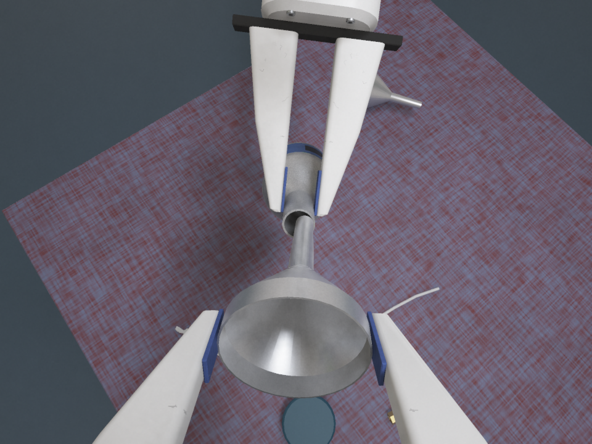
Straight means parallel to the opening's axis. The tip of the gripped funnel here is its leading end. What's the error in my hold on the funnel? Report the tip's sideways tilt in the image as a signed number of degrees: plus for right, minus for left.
4°

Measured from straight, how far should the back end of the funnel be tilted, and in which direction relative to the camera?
8°, toward the camera

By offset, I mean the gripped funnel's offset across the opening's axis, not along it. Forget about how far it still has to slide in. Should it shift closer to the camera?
No

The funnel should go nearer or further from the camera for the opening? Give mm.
Further, 1 mm.

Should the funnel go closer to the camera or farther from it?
Farther

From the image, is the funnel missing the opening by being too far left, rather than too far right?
No

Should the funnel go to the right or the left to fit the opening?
It should go to the left.
